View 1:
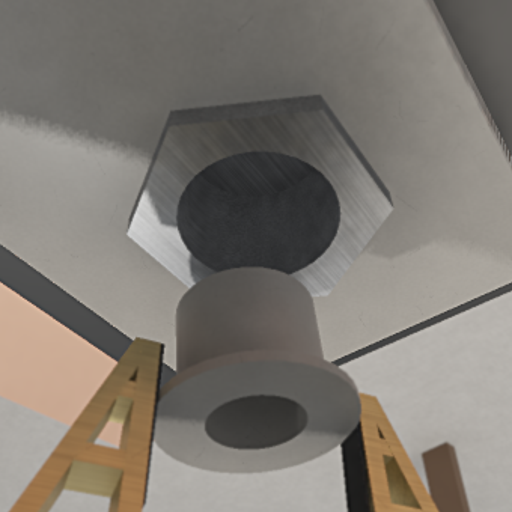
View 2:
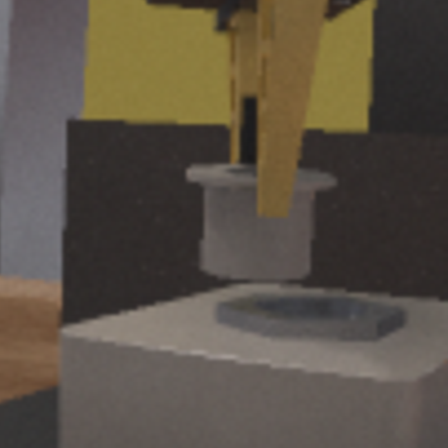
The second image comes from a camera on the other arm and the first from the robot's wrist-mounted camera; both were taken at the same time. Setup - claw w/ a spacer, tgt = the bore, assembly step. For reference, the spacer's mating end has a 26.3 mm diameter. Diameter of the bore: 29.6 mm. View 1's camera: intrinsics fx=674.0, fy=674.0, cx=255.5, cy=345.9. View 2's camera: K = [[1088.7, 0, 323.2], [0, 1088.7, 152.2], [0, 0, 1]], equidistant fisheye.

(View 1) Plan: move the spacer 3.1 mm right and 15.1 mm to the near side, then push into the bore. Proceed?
Not yet. Swing the spacer's tail end 3 degrees left, pivoting on its leading end. Then make that move, and guide it straight in.
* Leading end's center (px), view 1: (245,316)
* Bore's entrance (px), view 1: (258,221)
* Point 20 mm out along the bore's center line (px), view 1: (262,302)
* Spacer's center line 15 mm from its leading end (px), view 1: (252,381)
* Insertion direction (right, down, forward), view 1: [-0.03, -0.77, 0.64]
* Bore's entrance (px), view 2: (312,306)
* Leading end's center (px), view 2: (255,270)
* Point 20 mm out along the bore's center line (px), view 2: (316,227)
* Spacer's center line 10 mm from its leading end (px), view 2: (257,229)
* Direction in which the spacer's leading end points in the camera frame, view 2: [-0.06, 1.00, 0.08]
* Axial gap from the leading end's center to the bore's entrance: 9.3 mm
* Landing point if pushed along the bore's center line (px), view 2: (254,307)
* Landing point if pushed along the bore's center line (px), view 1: (244,281)
